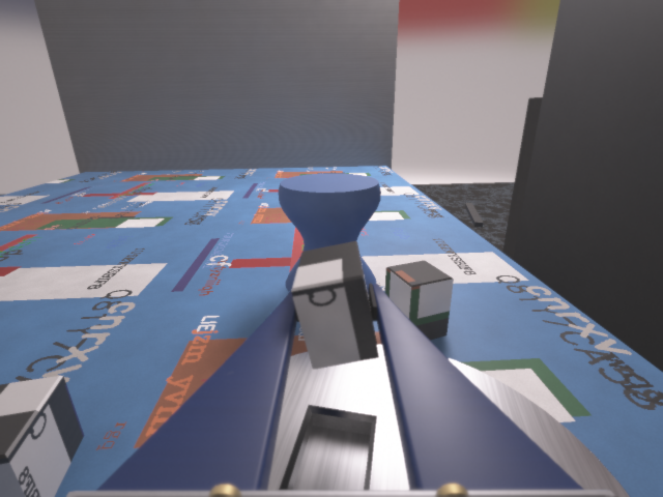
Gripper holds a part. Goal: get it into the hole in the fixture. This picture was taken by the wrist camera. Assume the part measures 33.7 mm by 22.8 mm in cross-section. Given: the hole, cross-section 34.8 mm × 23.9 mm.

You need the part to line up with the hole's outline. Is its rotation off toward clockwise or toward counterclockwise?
It's off toward counterclockwise.

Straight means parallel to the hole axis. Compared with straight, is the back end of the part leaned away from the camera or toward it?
Away from the camera

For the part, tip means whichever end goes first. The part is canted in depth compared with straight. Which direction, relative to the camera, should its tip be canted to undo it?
Away from the camera

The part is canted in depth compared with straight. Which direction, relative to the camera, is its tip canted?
Toward the camera

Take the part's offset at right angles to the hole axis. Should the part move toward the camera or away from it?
toward

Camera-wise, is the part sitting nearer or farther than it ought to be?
farther

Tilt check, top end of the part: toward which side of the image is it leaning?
Left

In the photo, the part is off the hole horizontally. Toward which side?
The right side

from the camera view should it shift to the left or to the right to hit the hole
to the left

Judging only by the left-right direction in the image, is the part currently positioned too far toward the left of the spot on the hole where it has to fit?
No
